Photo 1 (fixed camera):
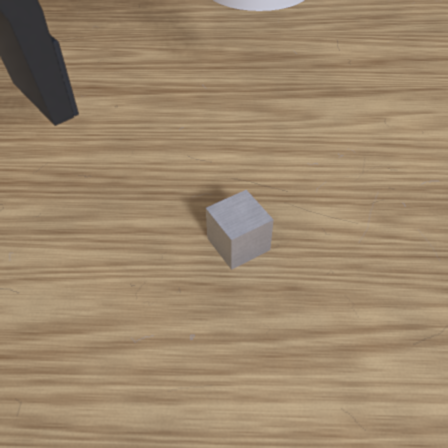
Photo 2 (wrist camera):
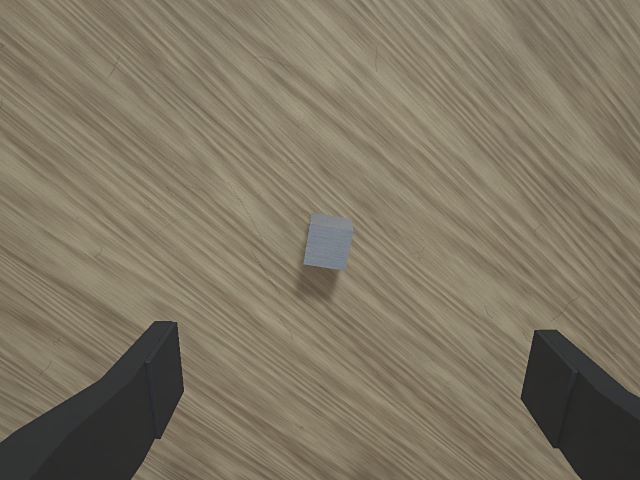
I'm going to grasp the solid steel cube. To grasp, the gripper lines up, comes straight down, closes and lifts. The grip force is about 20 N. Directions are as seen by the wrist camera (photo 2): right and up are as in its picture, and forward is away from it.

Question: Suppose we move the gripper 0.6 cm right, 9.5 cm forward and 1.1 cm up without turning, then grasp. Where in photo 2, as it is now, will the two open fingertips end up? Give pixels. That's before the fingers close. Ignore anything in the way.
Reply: (253, 284) and (446, 288)

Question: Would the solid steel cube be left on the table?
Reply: Yes

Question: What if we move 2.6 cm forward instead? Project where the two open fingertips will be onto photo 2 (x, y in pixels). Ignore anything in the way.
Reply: (205, 336) and (490, 342)

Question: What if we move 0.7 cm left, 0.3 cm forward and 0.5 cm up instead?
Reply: (162, 337) and (498, 344)

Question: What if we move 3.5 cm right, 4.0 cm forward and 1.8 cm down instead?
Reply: (306, 374) and (564, 380)
